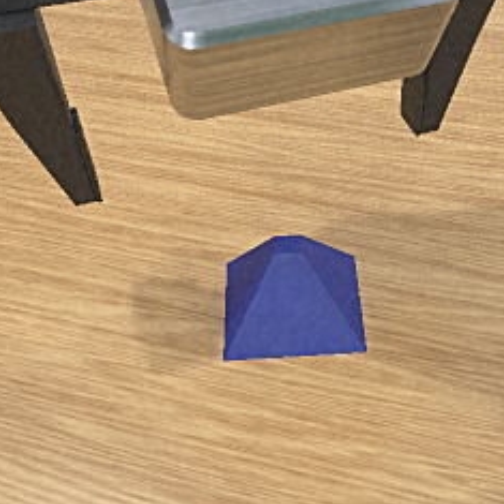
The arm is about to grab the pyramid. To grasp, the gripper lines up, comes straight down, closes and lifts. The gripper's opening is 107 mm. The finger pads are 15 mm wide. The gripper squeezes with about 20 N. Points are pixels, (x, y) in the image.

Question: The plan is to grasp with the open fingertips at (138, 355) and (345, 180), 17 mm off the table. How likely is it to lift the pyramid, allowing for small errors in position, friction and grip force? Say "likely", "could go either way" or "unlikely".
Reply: unlikely
